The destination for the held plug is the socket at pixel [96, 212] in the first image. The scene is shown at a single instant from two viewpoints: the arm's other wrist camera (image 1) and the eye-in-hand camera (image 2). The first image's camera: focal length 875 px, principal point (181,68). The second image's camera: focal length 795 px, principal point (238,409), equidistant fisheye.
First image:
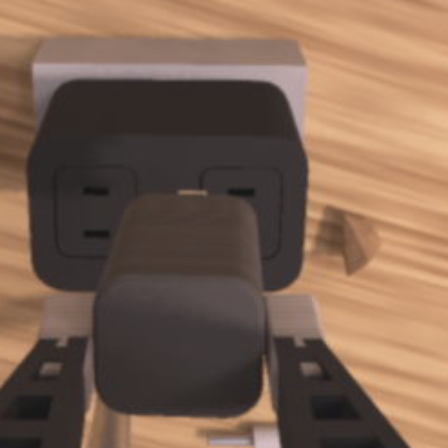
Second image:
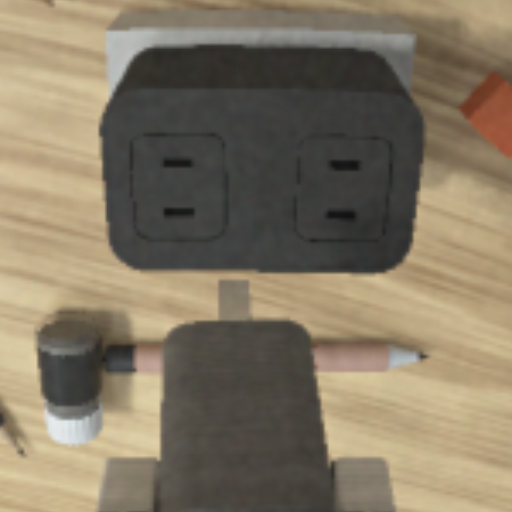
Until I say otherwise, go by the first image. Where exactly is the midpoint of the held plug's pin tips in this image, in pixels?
(192,220)
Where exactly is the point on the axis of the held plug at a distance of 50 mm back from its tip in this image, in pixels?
(181,319)
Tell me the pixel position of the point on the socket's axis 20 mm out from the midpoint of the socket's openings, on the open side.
(88,252)
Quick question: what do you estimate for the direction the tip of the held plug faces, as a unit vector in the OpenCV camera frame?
[0.05, -0.17, 0.98]
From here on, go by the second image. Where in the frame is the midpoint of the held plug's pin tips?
(233,304)
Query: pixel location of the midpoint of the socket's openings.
(343,190)
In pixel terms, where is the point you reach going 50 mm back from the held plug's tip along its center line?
(245,500)
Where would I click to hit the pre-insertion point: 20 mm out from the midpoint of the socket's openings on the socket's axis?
(353,227)
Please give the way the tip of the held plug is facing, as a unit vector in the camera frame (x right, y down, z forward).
[-0.04, -0.74, 0.67]
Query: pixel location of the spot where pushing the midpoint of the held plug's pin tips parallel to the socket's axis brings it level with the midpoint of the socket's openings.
(235,241)
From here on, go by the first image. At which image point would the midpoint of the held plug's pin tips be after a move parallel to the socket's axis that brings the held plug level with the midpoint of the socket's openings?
(191,165)
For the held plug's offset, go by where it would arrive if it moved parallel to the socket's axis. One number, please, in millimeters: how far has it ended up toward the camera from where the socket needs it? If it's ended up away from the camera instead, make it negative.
+16.1 mm
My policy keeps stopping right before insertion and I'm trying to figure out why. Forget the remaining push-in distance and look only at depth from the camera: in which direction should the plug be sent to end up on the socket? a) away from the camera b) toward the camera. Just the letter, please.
a
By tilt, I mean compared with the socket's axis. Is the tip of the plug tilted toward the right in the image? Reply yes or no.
yes
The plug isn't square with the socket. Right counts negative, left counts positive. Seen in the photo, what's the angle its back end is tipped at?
4°
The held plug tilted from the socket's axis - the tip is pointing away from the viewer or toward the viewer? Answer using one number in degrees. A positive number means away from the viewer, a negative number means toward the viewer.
+8
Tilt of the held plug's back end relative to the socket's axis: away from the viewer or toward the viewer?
toward
